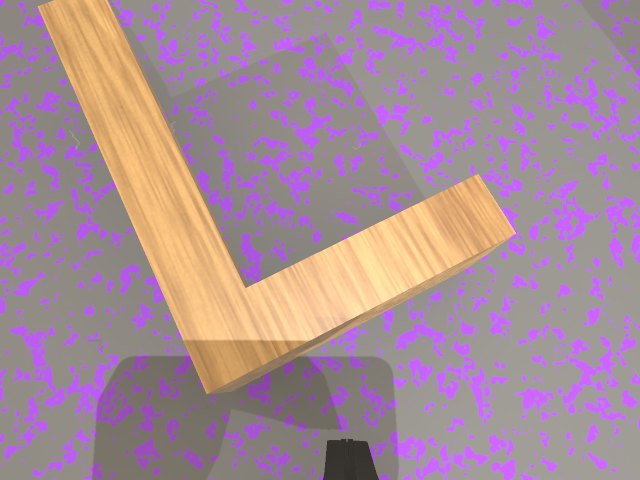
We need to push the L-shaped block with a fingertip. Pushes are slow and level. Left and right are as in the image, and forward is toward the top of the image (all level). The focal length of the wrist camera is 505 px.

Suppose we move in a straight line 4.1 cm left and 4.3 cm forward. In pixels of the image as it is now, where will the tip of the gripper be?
[187, 273]

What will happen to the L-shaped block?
It slides, and turns clockwise by about 25° (seen from above).

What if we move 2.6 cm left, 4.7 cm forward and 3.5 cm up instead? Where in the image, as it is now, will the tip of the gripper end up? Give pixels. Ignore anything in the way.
[226, 216]

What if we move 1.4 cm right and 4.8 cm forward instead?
[396, 258]
